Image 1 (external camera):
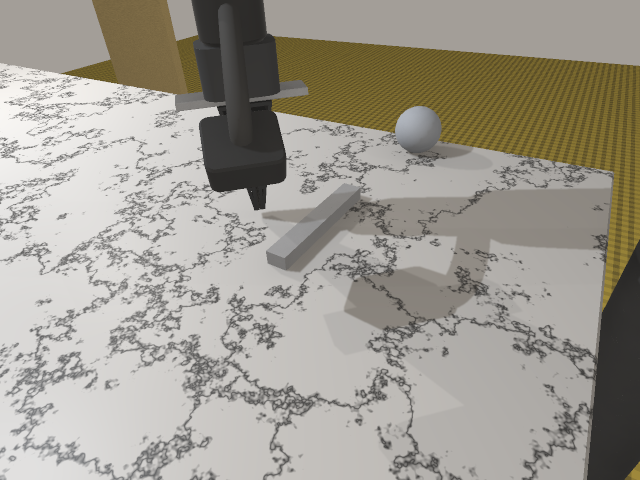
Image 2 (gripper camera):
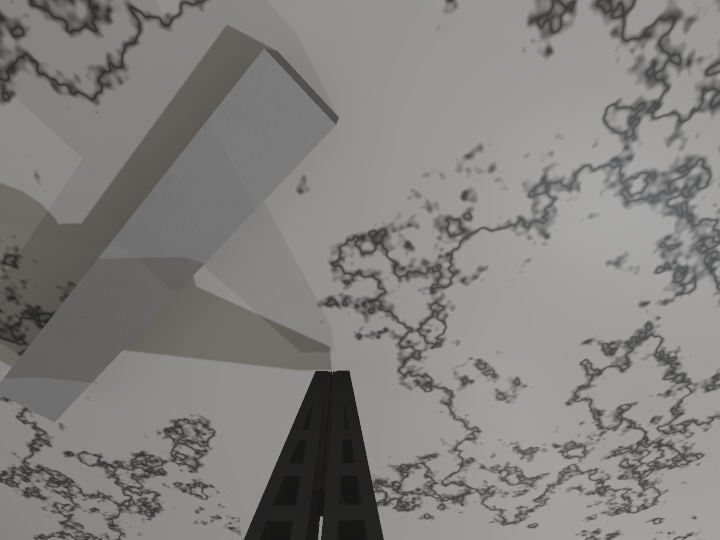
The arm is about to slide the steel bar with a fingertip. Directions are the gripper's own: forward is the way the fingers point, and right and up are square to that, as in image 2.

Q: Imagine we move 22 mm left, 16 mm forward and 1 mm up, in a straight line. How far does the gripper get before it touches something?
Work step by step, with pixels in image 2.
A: Path of the gripper's tip: [333, 382] to [270, 347]
Height above the table: 8 mm to -7 mm
After 14 mm, a finger hits the table at [297, 352].
Answer: About 14 mm

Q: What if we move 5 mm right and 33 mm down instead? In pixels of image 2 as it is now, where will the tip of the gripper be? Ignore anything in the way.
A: [352, 455]

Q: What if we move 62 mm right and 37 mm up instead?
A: [574, 269]

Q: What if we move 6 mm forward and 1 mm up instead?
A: [334, 365]

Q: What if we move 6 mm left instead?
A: [314, 383]
